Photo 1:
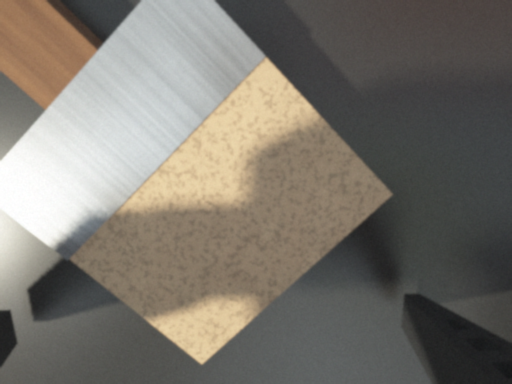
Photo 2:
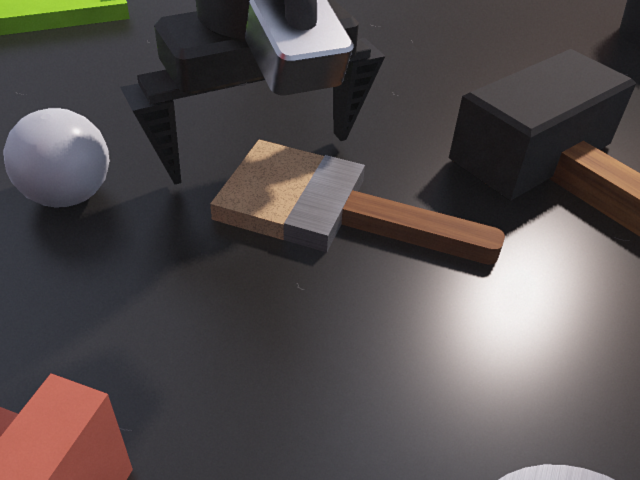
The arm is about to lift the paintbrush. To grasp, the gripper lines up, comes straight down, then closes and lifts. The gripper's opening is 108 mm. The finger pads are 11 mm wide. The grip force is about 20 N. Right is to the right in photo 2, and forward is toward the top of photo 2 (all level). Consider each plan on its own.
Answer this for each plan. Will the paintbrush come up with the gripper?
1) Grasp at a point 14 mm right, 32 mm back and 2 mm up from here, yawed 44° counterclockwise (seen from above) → Yes.
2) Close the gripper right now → No.
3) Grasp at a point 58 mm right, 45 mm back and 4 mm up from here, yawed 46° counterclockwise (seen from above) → Yes.
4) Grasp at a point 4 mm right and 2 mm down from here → No.
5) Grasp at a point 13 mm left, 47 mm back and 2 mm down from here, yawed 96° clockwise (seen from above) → No.
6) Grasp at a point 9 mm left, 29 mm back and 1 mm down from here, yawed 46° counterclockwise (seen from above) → Yes.
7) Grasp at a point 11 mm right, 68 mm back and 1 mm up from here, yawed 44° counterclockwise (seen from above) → No.
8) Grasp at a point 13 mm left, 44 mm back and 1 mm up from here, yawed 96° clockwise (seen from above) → No.
